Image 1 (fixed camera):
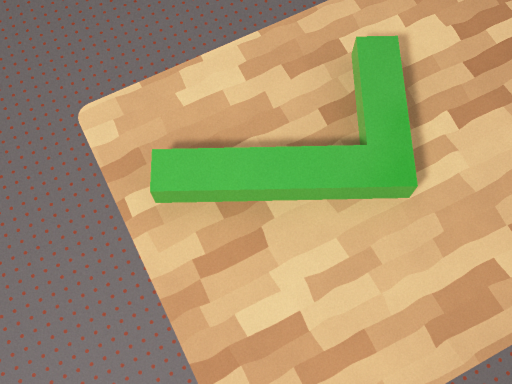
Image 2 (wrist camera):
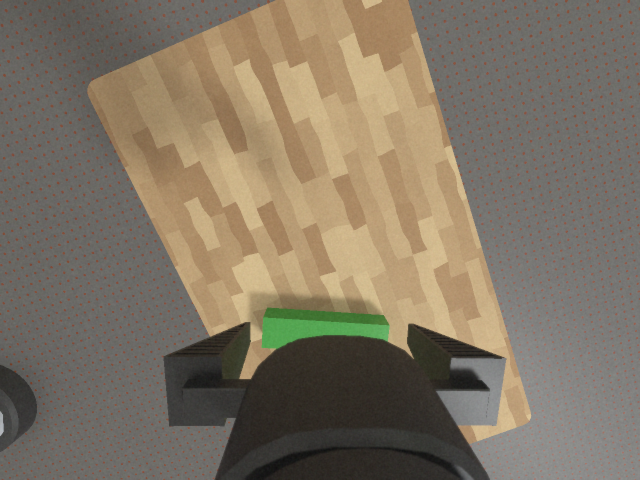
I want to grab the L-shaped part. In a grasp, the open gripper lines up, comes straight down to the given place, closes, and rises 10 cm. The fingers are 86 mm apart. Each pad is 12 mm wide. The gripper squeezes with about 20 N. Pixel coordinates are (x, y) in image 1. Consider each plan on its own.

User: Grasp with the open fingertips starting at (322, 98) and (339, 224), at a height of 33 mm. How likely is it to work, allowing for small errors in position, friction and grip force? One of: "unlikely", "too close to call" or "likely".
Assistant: unlikely

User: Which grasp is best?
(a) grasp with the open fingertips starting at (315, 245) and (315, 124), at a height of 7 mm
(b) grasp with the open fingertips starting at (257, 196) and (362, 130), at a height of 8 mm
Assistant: (a)

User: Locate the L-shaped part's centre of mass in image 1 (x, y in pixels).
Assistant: (316, 147)

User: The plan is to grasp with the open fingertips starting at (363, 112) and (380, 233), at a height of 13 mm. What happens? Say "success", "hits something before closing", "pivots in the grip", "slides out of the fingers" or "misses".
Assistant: hits something before closing

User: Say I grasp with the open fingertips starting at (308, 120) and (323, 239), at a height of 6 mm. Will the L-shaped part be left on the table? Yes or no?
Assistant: No

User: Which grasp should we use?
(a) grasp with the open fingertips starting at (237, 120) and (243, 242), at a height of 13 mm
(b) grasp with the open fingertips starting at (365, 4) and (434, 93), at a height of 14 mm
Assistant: (a)

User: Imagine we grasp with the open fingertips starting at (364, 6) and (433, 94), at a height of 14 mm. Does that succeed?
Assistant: No

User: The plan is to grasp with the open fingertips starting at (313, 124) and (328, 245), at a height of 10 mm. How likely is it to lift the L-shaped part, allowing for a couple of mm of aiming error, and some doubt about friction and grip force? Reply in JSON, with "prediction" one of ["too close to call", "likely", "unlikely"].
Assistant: {"prediction": "likely"}

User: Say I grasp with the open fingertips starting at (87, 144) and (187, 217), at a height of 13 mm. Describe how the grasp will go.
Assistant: A finger catches its edge, and pushes it aside.
